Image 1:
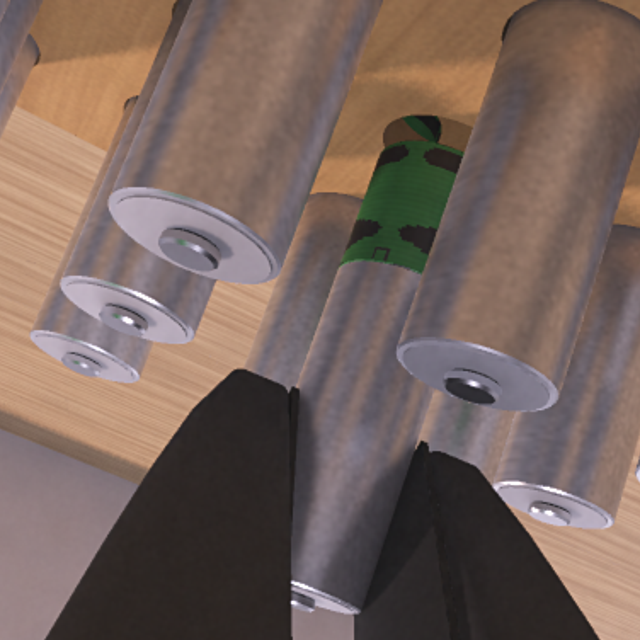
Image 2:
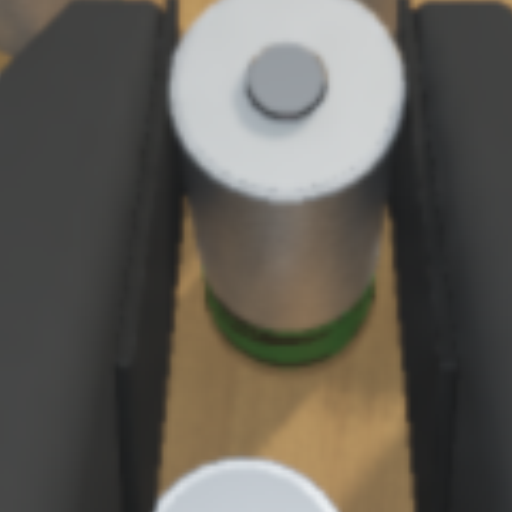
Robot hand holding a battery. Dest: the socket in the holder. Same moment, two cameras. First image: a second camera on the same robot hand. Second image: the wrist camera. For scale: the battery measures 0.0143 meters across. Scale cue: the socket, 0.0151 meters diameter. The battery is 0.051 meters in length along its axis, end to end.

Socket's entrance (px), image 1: (445, 155)
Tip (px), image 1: (439, 174)
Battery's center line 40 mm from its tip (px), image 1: (325, 503)
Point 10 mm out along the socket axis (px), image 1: (418, 232)
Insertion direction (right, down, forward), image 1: [0.33, -0.92, 0.21]
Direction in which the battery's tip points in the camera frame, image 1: [0.33, -0.92, 0.20]
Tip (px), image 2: (289, 287)
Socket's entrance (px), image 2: (289, 292)
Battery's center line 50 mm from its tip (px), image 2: (286, 86)
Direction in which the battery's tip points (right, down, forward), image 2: [0.02, 0.35, 0.94]
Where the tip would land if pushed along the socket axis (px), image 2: (289, 294)
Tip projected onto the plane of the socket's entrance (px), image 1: (446, 154)
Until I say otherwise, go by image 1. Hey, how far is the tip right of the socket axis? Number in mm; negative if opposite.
0
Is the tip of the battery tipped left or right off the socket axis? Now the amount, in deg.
0 degrees
